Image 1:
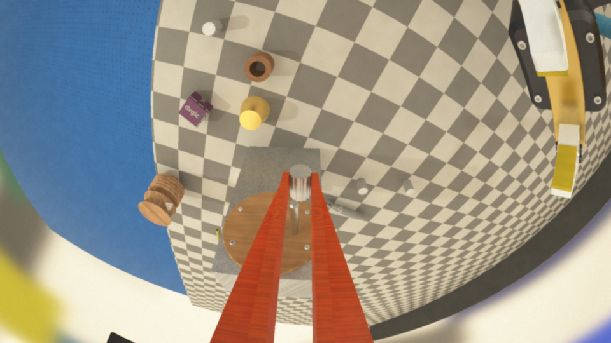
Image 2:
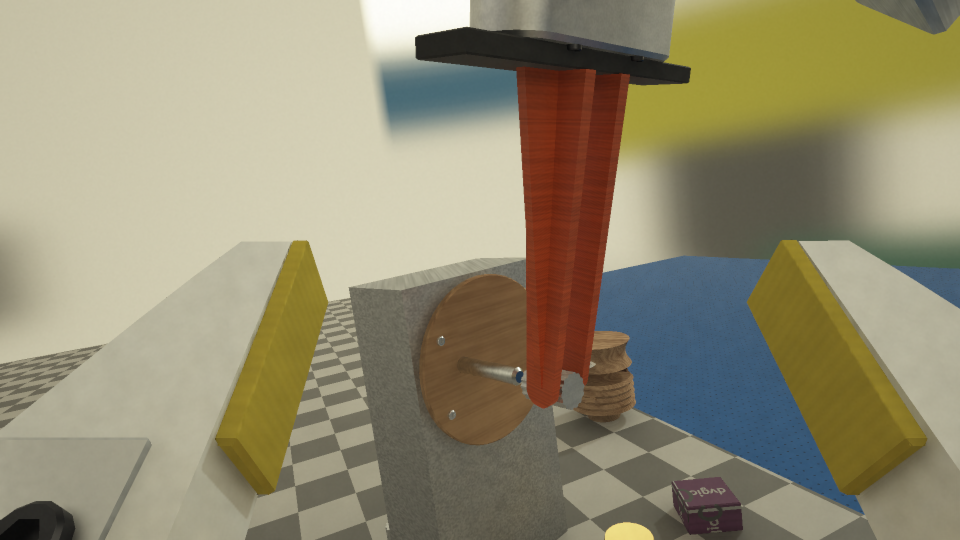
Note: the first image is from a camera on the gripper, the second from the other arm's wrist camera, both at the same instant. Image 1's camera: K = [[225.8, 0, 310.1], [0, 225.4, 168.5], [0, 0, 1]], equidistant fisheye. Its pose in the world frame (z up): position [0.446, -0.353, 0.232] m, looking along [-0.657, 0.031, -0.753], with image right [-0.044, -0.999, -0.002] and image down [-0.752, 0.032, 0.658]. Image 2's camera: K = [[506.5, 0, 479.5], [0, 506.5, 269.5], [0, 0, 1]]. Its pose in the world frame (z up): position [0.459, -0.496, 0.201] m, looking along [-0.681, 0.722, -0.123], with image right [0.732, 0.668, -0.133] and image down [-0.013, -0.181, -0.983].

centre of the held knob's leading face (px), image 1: [300, 193]
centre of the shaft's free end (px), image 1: [294, 203]
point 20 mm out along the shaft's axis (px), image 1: [293, 183]
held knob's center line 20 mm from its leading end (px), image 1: [300, 172]
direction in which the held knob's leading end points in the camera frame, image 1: [-0.04, 0.75, 0.66]
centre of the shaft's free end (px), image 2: [519, 376]
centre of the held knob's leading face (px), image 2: [532, 381]
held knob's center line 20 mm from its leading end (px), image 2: [572, 390]
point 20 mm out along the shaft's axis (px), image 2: [556, 384]
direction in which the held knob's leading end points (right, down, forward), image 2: [-0.67, 0.00, 0.74]
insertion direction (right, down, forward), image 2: [-0.67, 0.00, 0.74]
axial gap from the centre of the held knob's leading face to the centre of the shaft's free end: 11.2 mm
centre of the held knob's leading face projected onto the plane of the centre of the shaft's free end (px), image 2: [512, 377]
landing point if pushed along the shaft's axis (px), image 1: [299, 204]
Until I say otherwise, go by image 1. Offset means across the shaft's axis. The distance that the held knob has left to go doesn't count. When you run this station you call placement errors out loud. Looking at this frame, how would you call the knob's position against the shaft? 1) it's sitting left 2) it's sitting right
2
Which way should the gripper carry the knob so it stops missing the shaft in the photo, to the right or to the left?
It should carry it to the left.
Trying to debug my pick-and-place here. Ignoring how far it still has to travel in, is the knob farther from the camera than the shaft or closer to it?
Closer
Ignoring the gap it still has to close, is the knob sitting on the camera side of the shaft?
Yes
